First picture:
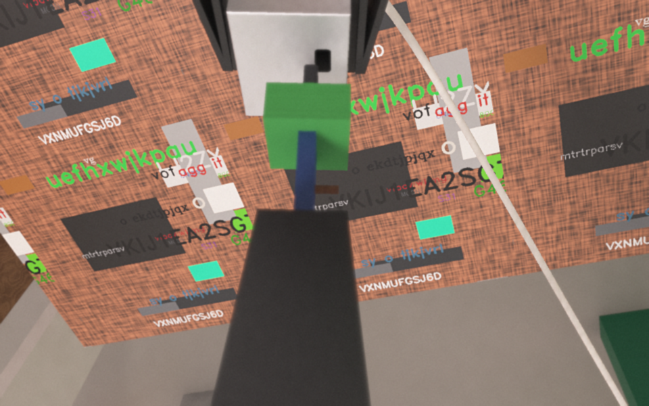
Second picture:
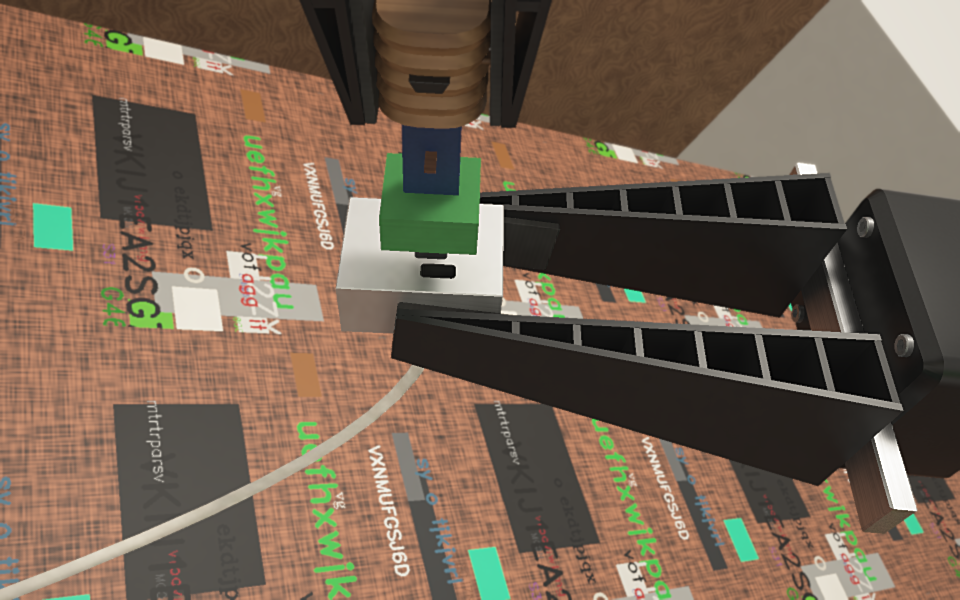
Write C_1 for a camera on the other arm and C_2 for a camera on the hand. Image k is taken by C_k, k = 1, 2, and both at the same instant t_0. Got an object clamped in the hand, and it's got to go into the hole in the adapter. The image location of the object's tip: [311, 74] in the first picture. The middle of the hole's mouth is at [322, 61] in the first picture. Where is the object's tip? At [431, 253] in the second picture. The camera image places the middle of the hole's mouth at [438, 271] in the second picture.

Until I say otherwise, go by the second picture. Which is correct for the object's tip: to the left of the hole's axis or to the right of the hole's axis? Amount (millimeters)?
left, 1.6 mm
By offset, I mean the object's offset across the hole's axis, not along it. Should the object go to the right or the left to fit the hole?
It should go to the right.
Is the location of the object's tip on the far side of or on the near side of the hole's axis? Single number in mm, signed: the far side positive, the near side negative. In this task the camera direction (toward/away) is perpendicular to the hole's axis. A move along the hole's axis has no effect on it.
2.7
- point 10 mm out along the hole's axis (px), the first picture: [321, 94]
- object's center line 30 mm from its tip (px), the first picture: [305, 185]
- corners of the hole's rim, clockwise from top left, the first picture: [314, 49], [330, 49], [330, 72], [315, 71]
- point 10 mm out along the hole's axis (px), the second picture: [438, 240]
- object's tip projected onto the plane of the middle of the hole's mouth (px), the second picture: [431, 261]
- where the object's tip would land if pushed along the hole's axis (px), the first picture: [311, 65]
